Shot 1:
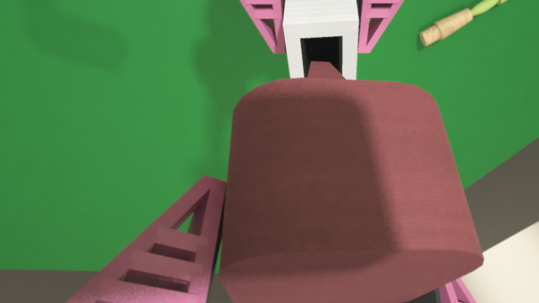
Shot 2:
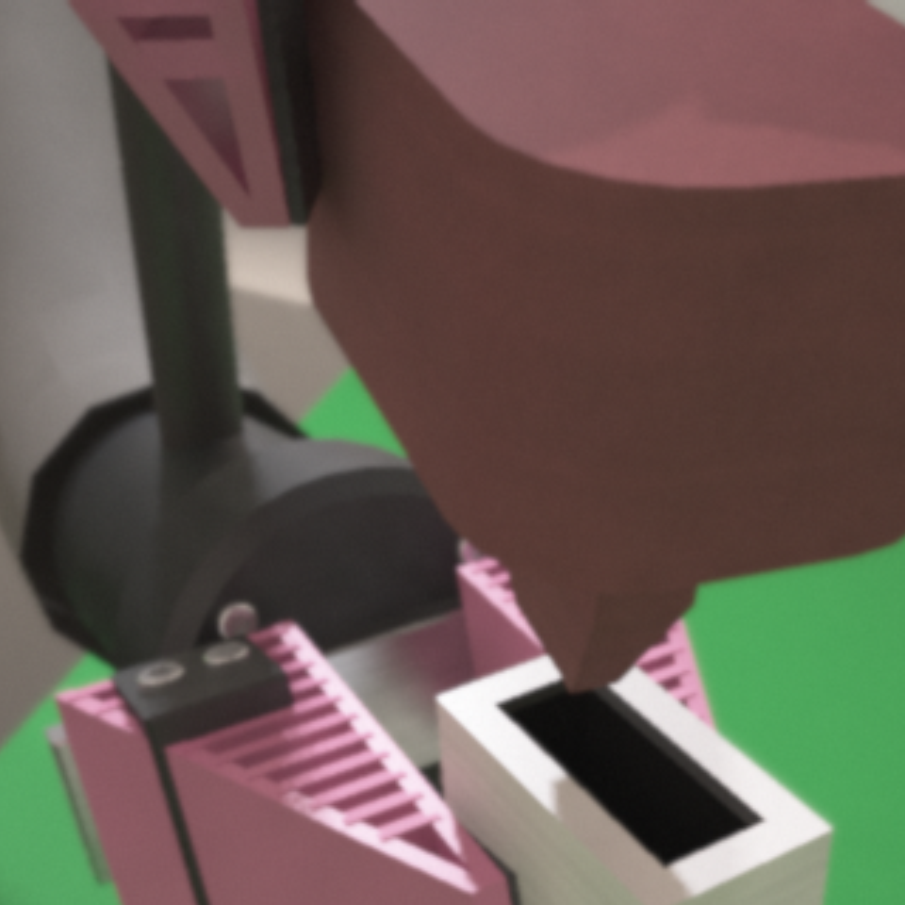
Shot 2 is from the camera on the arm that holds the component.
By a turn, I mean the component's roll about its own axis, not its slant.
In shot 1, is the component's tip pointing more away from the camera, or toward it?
Away
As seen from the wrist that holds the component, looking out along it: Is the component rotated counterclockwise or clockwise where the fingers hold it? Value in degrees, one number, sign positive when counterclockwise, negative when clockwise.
25
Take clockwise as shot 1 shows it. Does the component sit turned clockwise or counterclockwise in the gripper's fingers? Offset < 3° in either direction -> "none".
Counterclockwise
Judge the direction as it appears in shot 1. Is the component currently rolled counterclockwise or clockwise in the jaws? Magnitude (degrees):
Counterclockwise, 25°
